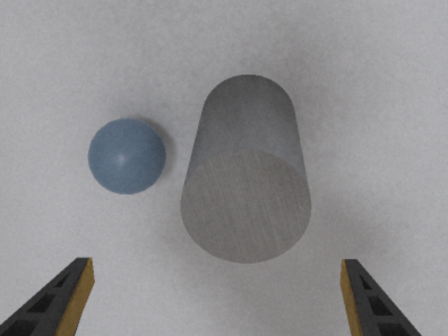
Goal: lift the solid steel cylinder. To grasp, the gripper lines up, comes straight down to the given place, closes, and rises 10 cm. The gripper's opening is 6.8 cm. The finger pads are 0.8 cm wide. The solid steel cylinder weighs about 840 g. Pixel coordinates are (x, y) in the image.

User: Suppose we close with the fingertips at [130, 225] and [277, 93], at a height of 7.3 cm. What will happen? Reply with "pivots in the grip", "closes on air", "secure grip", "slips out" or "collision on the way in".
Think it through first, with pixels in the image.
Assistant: Way in: clear.
The fingers overlap it by 0.5 cm from their tips.
They meet a corner or a slope.
That's too steep for friction to hold.
Answer: slips out
